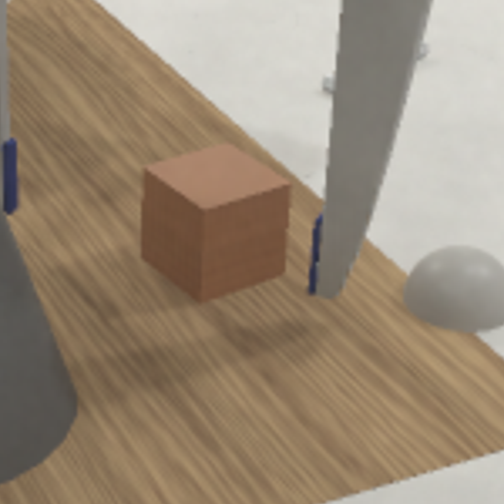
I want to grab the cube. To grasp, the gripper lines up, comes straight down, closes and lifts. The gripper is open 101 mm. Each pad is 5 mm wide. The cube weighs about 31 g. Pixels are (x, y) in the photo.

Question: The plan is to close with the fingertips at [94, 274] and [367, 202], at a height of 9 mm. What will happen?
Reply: It's held firmly, and lifts cleanly.
